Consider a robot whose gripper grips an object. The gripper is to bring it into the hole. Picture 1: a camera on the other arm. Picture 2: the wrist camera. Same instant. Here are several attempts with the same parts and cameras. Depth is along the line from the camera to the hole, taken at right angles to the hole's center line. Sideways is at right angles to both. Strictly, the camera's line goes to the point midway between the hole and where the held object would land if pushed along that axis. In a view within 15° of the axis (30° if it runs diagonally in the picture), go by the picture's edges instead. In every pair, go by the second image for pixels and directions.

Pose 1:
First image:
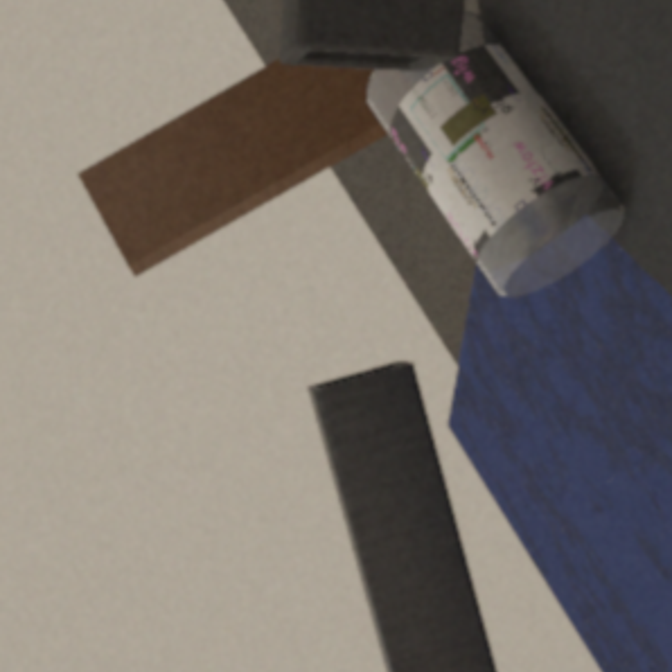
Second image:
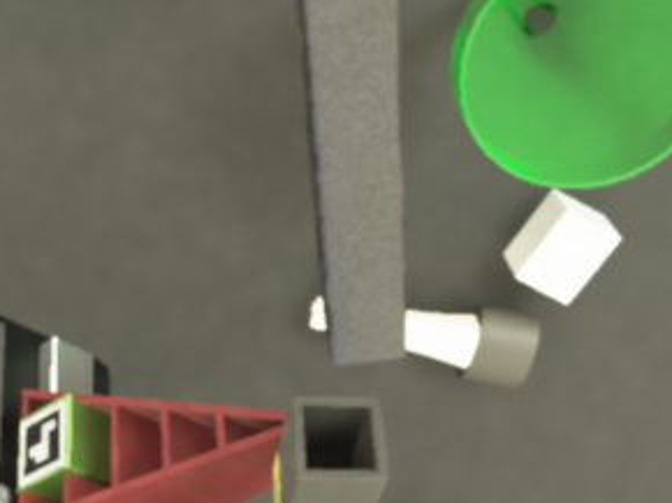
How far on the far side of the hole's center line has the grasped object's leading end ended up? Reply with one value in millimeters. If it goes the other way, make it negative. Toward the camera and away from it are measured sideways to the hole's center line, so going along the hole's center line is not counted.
1.3
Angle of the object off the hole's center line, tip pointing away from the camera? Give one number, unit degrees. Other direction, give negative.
-14
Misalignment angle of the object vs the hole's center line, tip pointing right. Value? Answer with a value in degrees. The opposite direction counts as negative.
15
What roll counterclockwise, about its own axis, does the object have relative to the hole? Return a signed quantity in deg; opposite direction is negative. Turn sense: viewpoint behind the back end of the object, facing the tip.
3
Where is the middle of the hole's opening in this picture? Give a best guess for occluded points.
(338, 436)
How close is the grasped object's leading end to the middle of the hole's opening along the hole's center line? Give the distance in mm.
29.9 mm

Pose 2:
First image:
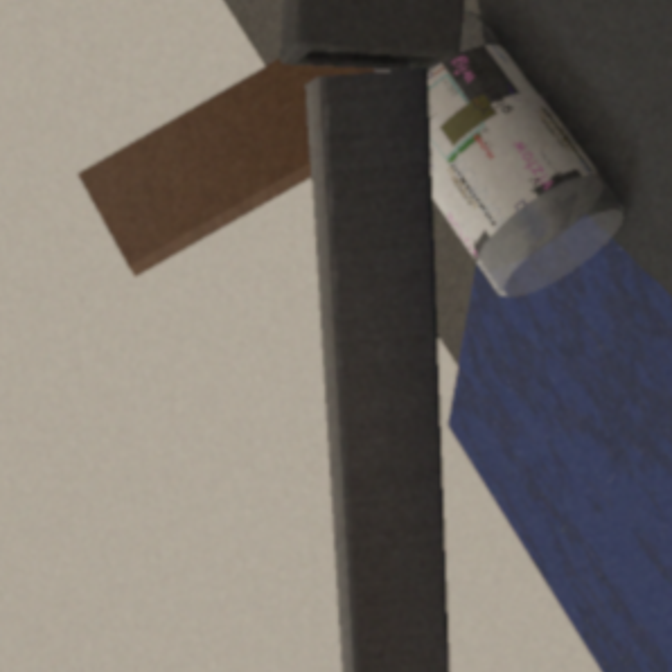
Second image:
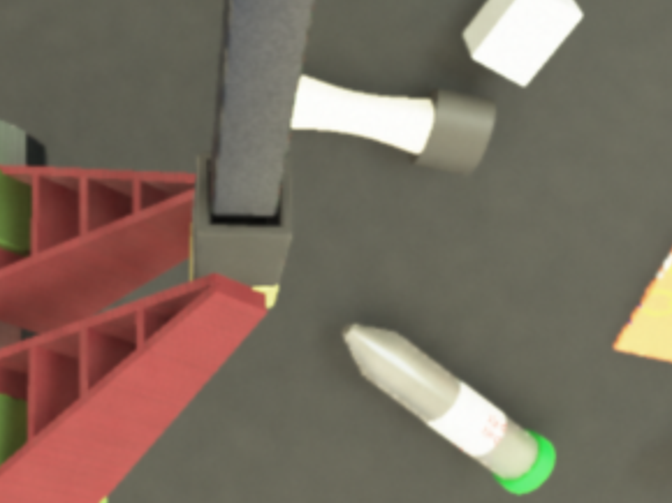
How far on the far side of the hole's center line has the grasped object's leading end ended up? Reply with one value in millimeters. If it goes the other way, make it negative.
0.0
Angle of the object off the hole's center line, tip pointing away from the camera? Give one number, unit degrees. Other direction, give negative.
-7
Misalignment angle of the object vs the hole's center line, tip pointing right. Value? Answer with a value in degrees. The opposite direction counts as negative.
1
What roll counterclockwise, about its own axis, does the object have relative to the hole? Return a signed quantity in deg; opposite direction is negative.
0
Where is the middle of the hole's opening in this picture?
(244, 192)
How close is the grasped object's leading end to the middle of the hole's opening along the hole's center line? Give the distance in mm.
1.5 mm

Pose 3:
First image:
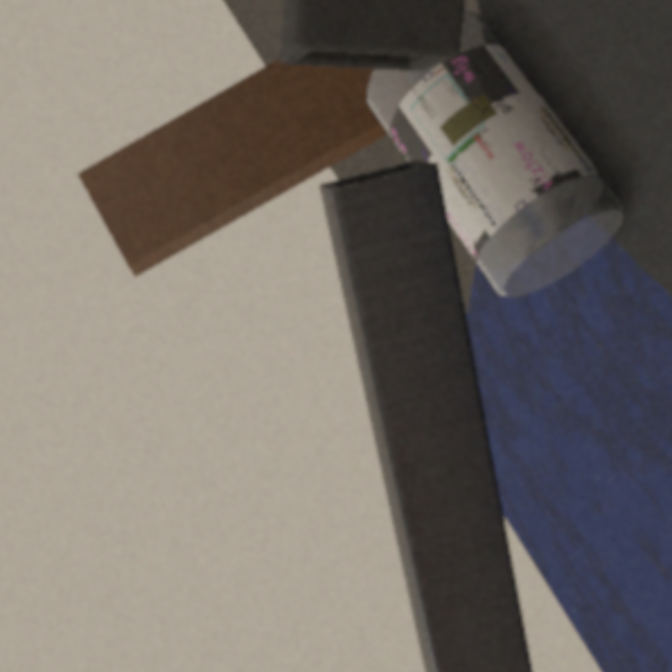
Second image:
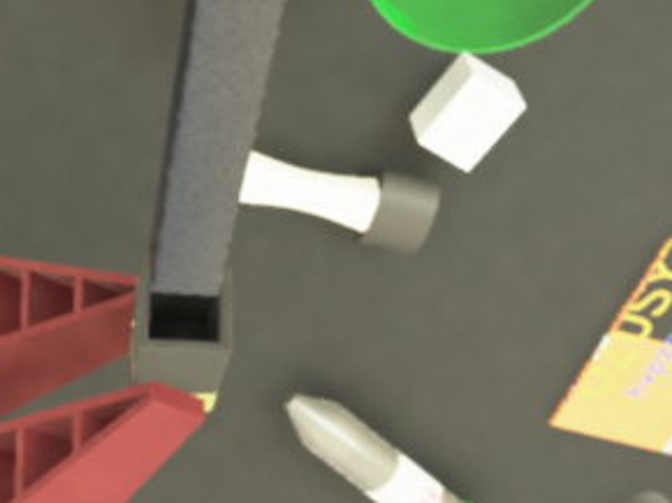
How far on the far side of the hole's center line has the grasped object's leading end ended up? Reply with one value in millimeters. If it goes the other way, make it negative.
1.6
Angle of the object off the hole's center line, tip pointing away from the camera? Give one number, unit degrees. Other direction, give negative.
-17
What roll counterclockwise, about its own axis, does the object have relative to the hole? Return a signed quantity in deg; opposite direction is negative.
1
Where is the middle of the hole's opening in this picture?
(184, 306)
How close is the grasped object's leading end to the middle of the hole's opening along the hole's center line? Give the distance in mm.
10.4 mm

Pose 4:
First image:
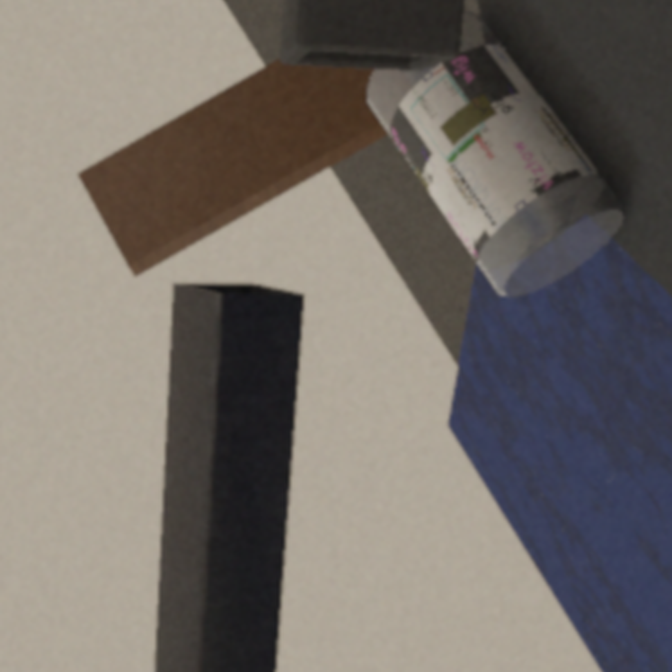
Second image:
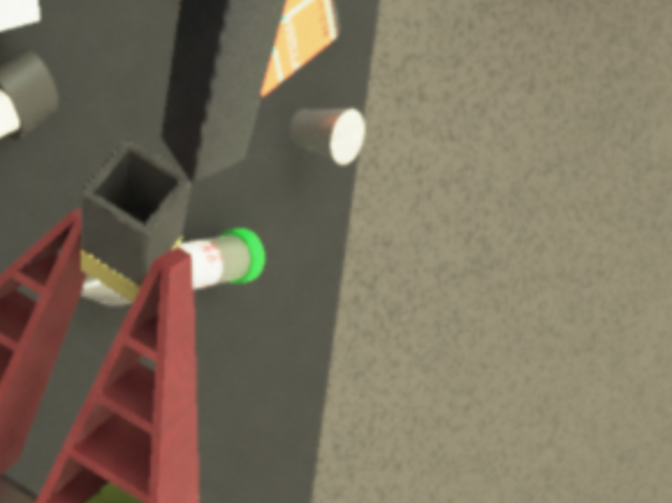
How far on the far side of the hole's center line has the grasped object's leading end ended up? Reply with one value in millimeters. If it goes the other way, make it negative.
-4.2
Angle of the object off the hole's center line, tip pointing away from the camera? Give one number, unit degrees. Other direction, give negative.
0
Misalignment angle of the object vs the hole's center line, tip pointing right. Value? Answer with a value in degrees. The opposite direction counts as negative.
-1
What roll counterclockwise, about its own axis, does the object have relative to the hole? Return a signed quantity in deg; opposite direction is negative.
-26
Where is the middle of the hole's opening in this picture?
(136, 185)
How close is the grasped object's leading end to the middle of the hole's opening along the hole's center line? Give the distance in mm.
22.0 mm

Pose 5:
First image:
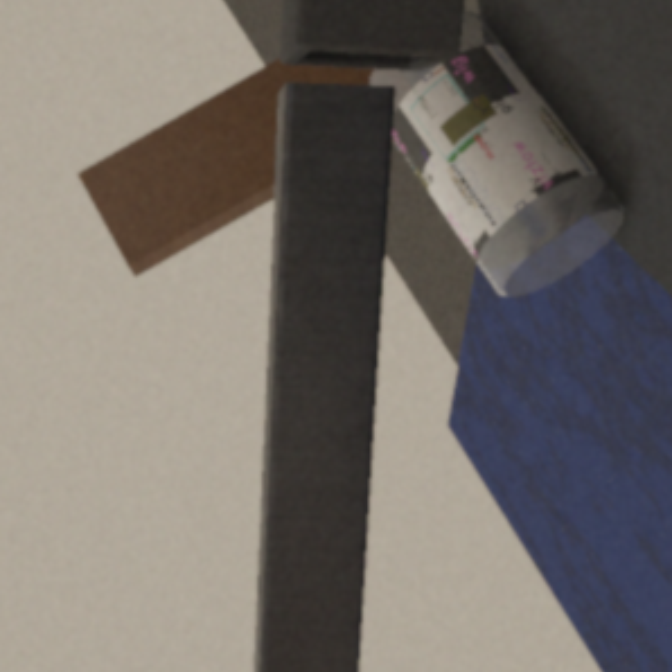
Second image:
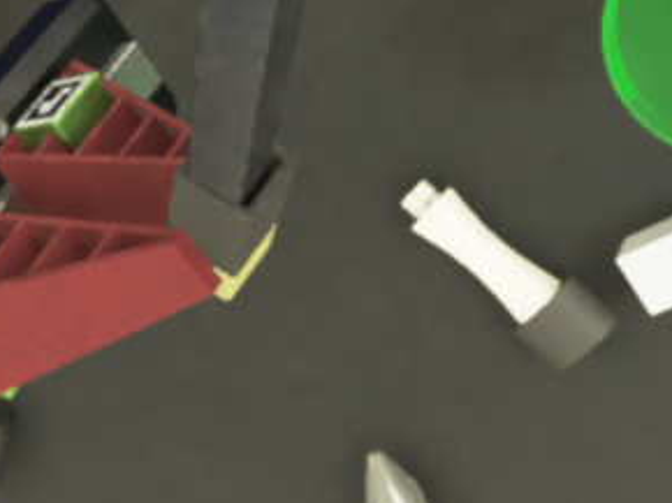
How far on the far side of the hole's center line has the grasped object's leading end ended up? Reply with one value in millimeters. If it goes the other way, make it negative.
-2.4
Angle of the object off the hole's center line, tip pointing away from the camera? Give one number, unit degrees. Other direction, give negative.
-1
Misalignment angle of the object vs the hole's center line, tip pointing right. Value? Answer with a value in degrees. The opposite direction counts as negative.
2
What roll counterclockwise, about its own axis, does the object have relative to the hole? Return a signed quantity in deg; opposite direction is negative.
2
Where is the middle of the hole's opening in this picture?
(236, 165)
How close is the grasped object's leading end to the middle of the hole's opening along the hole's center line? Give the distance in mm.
2.9 mm
